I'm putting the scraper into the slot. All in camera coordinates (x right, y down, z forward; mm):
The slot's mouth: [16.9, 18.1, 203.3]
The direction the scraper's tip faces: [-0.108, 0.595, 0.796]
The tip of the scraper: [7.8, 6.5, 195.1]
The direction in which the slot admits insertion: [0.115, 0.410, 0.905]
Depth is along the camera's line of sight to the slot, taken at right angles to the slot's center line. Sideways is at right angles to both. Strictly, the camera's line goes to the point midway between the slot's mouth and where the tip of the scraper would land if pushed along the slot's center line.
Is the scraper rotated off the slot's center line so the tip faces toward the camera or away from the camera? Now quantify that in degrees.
toward, 11°
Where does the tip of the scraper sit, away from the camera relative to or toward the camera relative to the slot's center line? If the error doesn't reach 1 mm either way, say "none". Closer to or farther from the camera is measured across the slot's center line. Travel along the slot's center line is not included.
away
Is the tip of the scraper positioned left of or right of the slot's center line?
left
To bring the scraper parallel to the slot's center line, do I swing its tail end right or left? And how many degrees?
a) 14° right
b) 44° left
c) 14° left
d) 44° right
c
